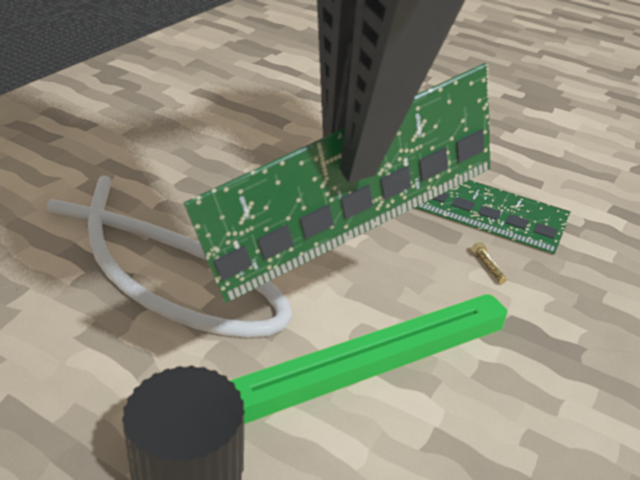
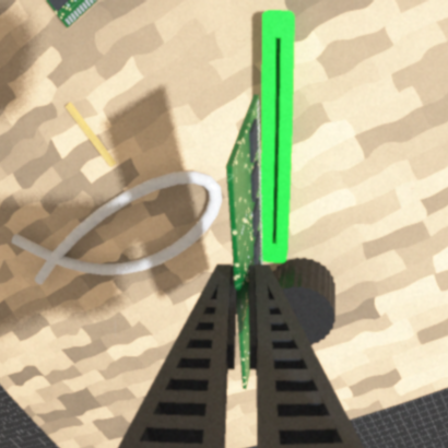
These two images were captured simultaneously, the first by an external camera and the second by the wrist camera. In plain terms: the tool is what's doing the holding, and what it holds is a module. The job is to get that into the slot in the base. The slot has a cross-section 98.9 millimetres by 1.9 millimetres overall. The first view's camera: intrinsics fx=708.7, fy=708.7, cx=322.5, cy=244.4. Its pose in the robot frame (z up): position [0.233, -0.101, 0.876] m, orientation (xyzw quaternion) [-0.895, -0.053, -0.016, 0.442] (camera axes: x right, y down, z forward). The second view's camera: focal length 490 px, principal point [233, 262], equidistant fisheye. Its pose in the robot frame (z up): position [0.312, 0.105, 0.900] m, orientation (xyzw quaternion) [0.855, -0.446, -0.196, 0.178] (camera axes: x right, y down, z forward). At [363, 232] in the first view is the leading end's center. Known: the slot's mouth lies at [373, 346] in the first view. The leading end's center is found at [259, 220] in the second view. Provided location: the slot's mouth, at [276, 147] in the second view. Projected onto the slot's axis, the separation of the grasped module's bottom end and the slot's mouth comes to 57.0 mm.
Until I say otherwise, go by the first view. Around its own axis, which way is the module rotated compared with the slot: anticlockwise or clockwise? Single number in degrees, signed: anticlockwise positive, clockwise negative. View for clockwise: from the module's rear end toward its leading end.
-1
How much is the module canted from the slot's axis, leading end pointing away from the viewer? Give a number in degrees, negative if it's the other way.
+8
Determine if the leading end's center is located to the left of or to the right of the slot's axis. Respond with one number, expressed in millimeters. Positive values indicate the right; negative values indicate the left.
-9
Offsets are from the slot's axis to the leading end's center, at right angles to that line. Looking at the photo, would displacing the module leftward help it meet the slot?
No
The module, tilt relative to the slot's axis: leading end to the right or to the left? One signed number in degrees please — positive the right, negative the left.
+14
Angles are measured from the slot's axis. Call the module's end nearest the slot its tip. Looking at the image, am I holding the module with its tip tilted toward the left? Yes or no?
No
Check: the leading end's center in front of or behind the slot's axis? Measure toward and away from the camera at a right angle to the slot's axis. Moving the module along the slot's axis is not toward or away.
in front
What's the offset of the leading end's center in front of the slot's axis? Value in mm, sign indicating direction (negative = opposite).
+7
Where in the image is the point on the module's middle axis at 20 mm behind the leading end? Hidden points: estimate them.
[354, 183]
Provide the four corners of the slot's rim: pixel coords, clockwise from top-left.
[256, 384], [471, 310], [473, 313], [258, 388]
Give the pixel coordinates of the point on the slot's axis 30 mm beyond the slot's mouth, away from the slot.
[383, 286]
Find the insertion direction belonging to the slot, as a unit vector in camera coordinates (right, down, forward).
[-0.08, 0.79, 0.61]
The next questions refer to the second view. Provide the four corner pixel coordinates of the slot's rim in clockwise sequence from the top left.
[275, 43], [279, 43], [275, 240], [272, 239]
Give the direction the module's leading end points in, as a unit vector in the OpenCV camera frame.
[0.20, -0.70, 0.69]
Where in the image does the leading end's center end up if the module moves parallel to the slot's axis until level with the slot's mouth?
[275, 170]
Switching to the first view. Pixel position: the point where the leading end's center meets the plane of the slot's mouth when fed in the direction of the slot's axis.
[346, 355]
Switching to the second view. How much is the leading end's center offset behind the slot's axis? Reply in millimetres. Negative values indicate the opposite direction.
+11
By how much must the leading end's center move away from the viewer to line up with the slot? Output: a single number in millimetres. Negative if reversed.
-11
